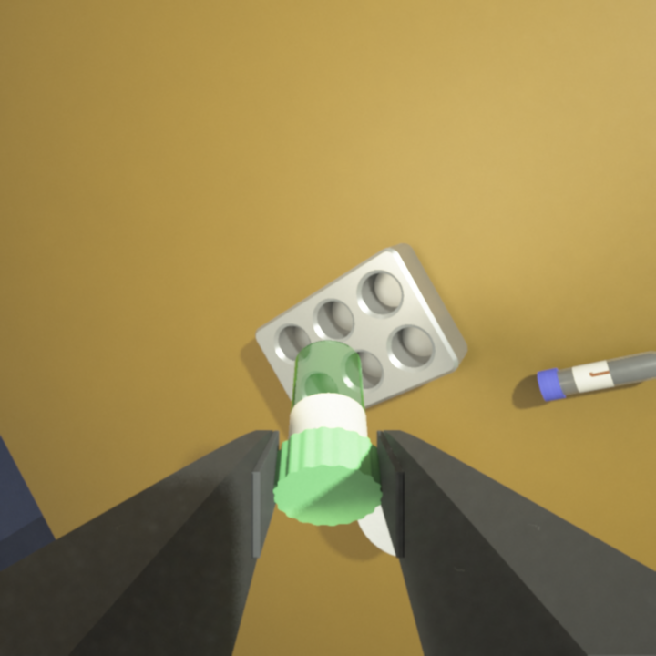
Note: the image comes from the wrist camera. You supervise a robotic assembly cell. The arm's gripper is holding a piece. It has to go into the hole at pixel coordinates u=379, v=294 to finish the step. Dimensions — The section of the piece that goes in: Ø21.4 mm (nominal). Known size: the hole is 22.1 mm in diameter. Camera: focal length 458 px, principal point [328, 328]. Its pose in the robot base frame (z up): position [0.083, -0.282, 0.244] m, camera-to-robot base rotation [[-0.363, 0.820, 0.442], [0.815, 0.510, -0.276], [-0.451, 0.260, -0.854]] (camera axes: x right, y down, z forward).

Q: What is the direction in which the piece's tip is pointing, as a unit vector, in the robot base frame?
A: [-0.17, -0.53, -0.83]
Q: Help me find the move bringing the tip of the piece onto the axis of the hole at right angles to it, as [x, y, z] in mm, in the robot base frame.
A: [5.6, -17.1, 0.0]
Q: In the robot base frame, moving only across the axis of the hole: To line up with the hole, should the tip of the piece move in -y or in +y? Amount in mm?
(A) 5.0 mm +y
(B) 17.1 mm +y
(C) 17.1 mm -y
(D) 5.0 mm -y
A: C
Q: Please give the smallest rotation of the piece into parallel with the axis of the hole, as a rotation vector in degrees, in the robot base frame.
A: [32, -10, 0]
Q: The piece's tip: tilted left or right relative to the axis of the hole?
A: Left
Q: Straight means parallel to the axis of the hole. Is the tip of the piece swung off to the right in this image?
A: No.
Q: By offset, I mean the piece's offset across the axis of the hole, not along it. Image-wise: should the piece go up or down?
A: Up
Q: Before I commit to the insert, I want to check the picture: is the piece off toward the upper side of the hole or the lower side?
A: It's off toward the lower side in the picture.
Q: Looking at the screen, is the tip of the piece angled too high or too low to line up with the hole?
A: Too high
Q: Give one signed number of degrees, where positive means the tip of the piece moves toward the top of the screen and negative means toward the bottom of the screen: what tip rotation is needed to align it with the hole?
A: -22
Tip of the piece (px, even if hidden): [327, 363]
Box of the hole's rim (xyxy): [359, 273, 399, 315]
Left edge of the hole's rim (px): [359, 292]
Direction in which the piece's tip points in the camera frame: [0.00, -0.62, 0.78]
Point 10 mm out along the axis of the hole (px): [372, 298]
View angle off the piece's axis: 43 deg
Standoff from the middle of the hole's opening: 94.4 mm
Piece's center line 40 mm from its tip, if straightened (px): [255, 415]
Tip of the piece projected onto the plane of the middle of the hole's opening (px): [413, 302]
